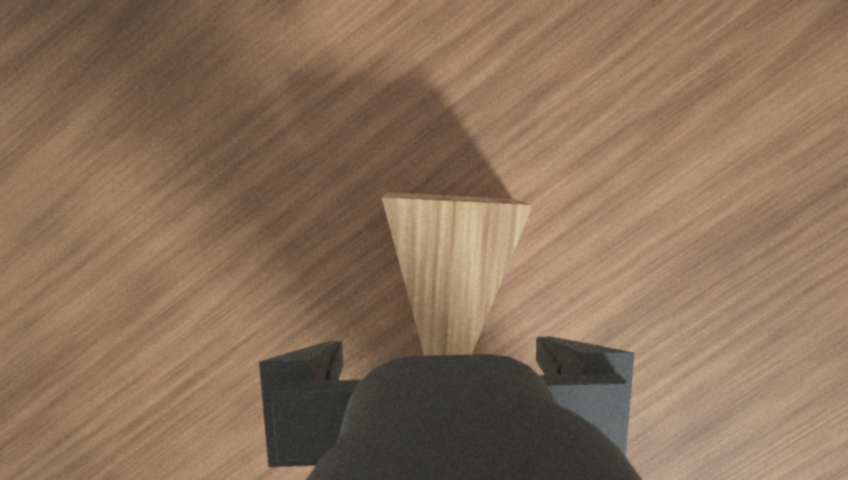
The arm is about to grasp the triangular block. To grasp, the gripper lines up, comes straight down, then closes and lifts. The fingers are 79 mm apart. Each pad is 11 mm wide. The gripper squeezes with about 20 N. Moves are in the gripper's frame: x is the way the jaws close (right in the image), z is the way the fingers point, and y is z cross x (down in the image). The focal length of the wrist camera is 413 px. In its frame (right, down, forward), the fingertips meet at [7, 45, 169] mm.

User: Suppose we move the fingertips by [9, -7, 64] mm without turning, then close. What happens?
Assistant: It's held firmly, and lifts cleanly.
